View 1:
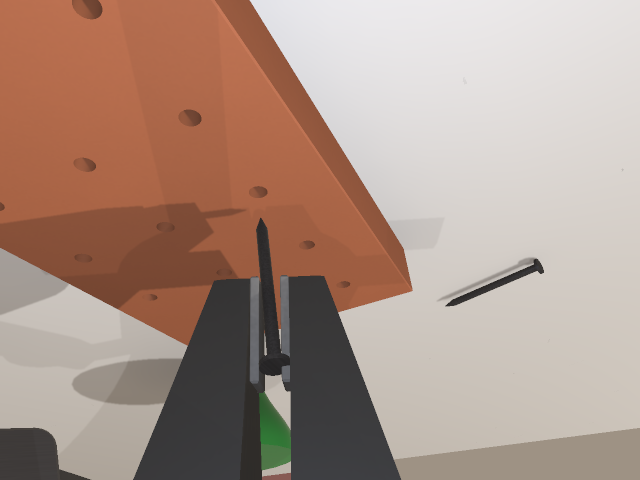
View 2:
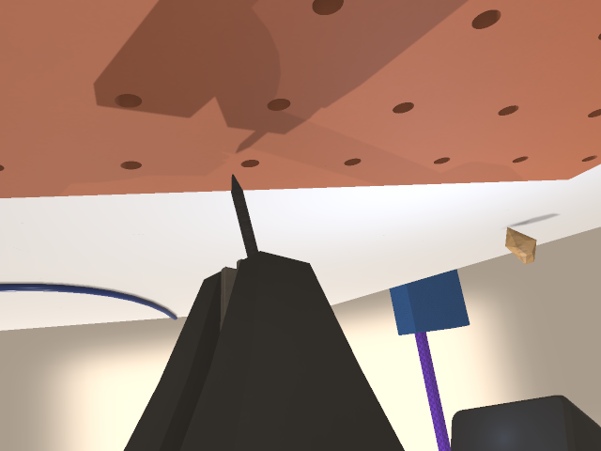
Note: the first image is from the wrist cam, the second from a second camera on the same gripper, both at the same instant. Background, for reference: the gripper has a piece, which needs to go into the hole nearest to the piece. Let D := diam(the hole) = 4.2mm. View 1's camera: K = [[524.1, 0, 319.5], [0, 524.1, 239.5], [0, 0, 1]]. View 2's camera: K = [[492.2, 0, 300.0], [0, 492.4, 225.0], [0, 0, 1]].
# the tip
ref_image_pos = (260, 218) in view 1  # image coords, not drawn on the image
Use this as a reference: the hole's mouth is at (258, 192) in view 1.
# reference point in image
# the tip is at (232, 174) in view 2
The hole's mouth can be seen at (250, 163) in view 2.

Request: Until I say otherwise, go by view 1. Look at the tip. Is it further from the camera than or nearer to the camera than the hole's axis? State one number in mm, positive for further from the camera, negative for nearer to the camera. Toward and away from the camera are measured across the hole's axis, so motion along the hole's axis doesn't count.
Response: 5.2

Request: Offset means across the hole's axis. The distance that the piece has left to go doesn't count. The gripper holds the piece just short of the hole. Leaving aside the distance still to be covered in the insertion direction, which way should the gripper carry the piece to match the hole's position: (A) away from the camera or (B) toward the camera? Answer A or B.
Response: B

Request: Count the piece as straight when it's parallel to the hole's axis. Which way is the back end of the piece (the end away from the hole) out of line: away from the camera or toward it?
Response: Toward it

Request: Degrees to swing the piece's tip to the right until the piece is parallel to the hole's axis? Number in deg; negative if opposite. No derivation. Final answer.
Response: 2

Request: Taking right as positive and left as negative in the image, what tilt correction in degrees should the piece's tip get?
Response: 2°
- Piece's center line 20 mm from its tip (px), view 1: (267, 284)
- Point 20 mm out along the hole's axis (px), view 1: (261, 268)
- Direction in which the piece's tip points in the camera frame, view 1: [-0.14, -0.70, 0.70]
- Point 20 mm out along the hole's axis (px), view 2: (261, 249)
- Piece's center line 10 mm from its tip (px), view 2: (243, 218)
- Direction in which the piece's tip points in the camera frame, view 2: [-0.26, -0.96, 0.09]
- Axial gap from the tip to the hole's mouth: 3.5 mm
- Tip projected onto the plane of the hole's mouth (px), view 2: (230, 159)
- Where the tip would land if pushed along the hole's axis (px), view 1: (260, 206)
